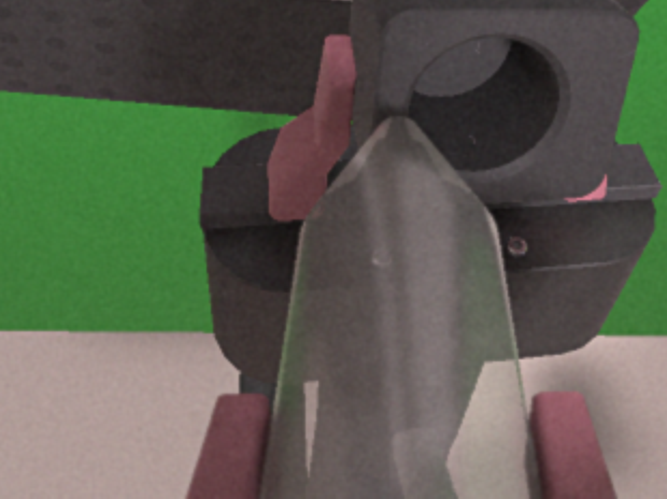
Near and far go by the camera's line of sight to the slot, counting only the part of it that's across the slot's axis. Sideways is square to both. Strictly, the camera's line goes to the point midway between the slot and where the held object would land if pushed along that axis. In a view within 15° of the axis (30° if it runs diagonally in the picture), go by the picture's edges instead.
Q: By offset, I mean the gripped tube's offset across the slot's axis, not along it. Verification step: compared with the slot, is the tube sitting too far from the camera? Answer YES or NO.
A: NO

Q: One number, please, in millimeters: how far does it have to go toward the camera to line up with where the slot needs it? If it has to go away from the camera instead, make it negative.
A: -7.7 mm

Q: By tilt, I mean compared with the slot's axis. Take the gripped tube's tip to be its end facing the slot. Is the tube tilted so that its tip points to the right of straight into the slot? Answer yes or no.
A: yes

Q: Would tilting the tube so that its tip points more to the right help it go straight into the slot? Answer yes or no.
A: no

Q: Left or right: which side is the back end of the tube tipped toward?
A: Left

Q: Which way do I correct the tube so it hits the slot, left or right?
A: right

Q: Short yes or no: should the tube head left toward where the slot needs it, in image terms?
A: No

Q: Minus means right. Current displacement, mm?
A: 16.6 mm
